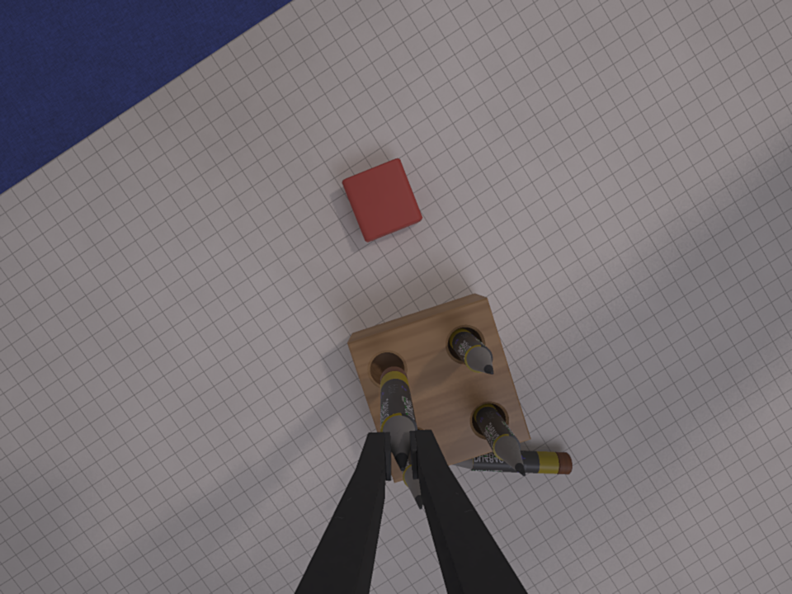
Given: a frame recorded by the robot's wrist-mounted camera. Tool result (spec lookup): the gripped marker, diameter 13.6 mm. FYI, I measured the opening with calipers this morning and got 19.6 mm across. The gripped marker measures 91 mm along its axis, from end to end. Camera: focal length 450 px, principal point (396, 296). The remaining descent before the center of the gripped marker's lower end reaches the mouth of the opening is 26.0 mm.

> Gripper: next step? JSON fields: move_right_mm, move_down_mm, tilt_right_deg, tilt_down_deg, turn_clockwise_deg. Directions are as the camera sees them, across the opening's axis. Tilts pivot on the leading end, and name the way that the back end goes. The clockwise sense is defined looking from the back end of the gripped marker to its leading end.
{"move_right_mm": -3.4, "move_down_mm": 1.5, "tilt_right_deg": -1, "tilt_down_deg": -2, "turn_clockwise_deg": 0}
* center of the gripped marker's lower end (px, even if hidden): (394, 379)
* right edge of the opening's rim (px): (404, 369)
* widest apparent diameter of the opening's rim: 35 px
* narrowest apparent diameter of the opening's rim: 34 px
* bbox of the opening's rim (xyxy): [369, 352, 404, 387]
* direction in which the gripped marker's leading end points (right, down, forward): [-0.03, -0.12, 0.99]
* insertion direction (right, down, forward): [-0.02, -0.07, 1.00]
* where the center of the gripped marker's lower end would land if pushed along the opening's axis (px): (393, 367)
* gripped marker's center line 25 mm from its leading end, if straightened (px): (394, 393)
